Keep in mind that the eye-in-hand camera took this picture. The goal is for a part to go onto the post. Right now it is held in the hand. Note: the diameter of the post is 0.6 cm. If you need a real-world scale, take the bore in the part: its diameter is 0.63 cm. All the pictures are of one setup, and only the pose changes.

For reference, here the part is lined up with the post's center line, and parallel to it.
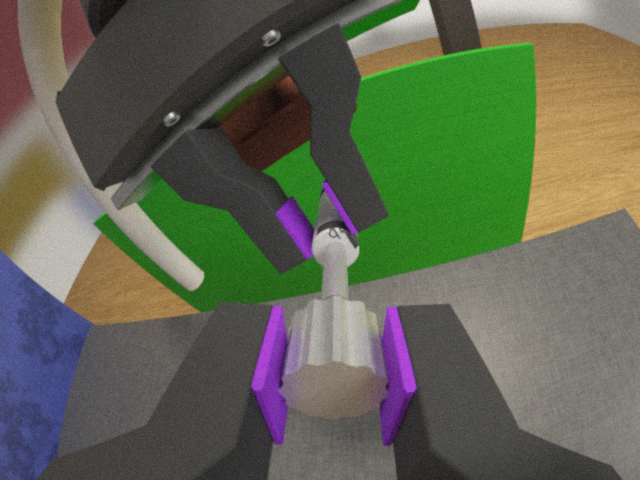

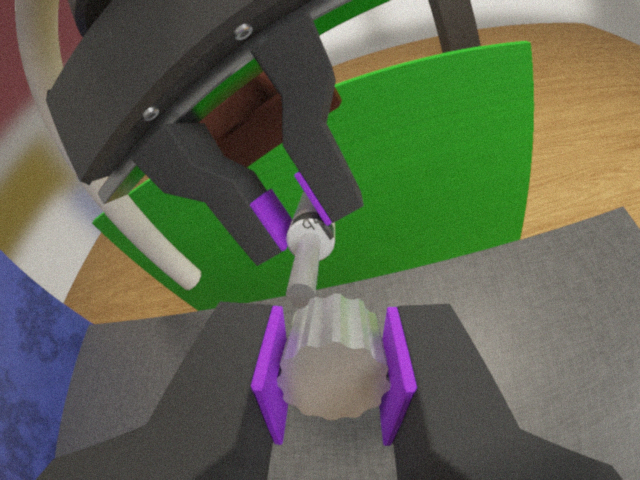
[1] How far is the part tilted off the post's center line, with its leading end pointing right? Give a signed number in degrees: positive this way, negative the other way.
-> 1.7
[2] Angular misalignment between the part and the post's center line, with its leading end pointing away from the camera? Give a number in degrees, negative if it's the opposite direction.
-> 10.3
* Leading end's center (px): x=334, y=333
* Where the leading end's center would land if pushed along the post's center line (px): x=335, y=308

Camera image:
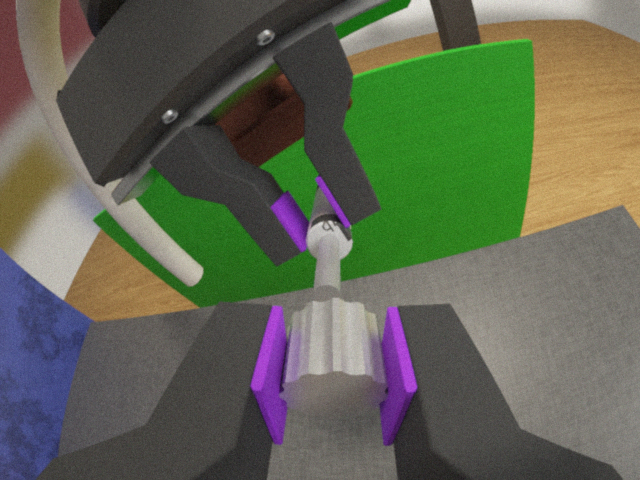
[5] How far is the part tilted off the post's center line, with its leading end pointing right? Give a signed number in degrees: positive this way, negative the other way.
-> -0.8
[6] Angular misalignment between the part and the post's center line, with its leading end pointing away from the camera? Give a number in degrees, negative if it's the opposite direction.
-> -4.5
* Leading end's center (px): x=333, y=330
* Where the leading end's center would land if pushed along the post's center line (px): x=334, y=296

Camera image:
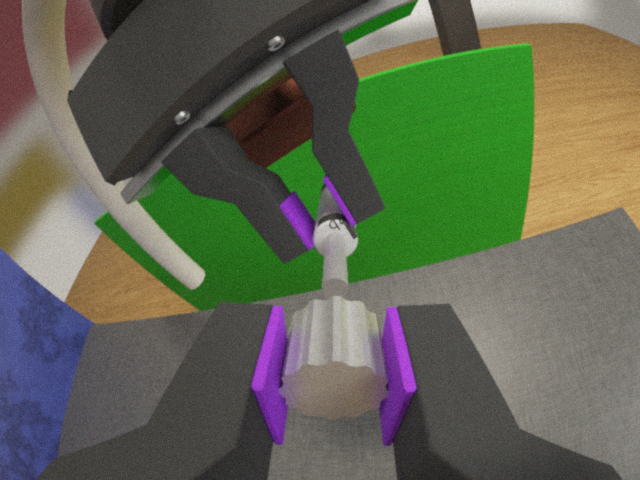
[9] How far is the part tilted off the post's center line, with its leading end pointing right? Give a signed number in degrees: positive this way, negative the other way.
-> 0.0
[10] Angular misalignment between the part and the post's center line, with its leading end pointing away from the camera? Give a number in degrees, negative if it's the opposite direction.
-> 0.0
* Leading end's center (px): x=334, y=331
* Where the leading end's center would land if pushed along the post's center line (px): x=335, y=289

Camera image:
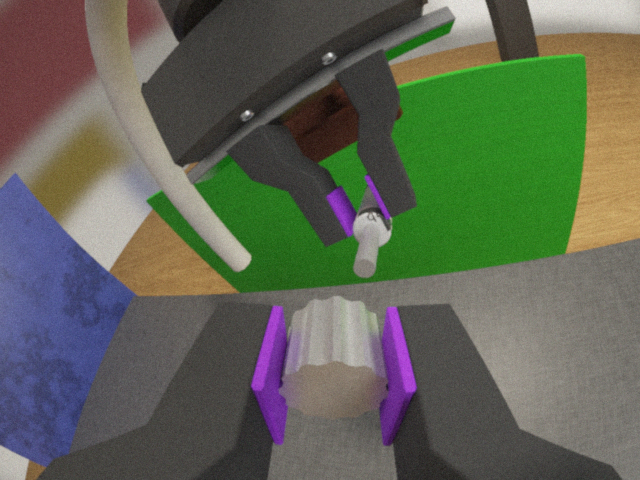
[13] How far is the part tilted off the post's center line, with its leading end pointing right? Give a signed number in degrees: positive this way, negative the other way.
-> -11.0
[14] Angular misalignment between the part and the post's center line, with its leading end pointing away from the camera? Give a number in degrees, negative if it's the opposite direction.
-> 2.3
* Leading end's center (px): x=334, y=331
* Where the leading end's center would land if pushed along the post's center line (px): x=355, y=258

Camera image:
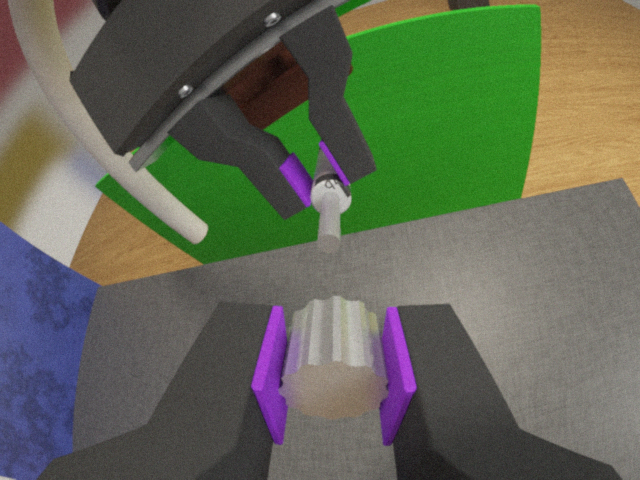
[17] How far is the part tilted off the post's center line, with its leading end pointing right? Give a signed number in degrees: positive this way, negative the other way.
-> 0.0
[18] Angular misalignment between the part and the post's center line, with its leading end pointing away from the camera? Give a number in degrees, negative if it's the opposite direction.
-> 10.3
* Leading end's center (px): x=334, y=331
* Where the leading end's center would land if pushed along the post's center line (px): x=335, y=243

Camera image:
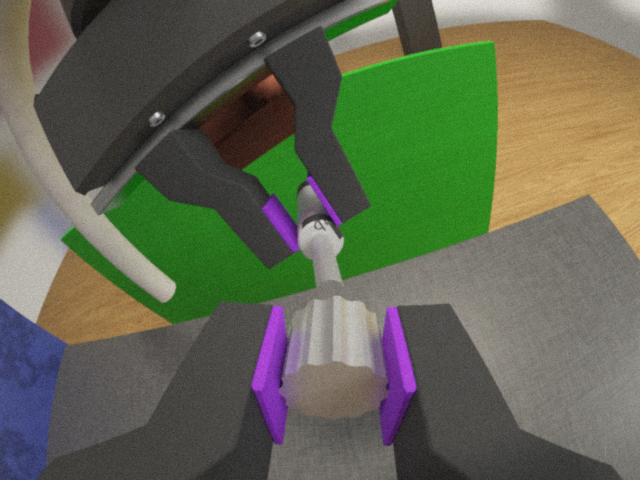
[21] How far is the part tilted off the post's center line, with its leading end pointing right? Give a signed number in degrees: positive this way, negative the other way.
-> 7.7
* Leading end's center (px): x=334, y=331
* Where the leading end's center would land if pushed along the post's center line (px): x=328, y=295

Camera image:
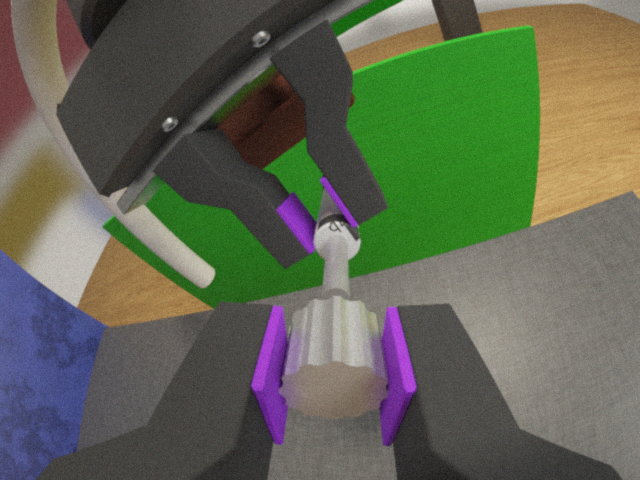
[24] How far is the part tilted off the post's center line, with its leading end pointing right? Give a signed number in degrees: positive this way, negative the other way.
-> -0.7
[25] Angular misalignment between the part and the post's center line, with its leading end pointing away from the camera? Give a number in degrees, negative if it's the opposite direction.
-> 1.9
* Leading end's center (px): x=334, y=331
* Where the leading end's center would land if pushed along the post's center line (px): x=335, y=298
